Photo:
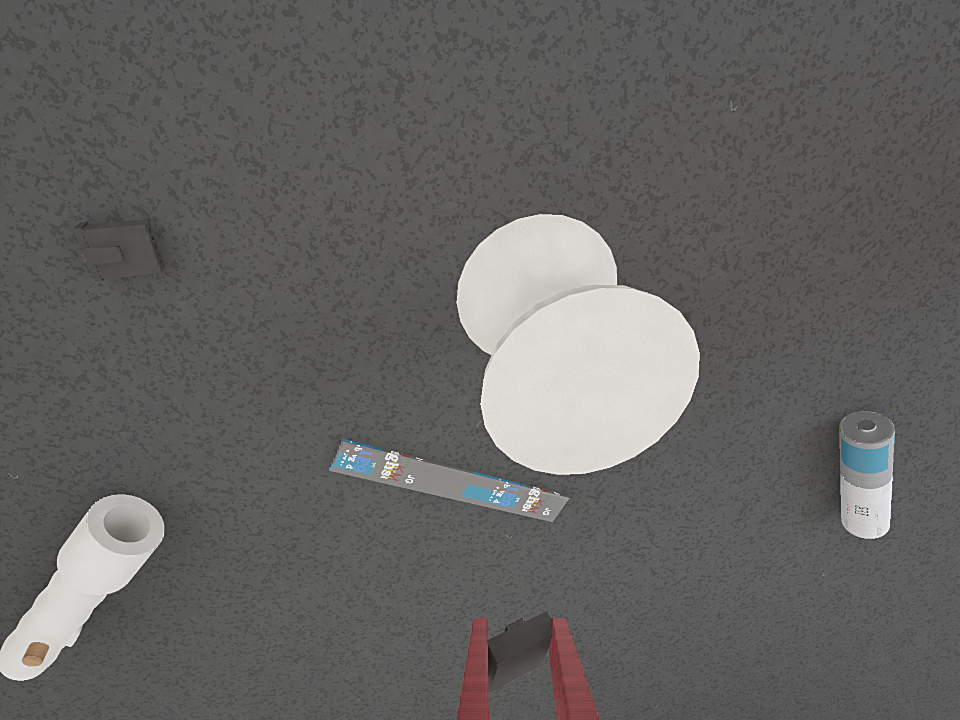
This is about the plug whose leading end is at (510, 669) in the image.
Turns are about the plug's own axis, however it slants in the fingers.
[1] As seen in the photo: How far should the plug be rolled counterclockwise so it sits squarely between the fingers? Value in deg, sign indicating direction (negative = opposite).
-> -28
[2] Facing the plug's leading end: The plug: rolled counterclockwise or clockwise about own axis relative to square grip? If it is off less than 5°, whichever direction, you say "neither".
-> clockwise
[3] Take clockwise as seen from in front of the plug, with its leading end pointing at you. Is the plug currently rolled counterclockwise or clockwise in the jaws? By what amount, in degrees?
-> clockwise, 28°
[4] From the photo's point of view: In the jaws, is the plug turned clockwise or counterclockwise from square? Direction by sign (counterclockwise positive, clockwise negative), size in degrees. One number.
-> 28
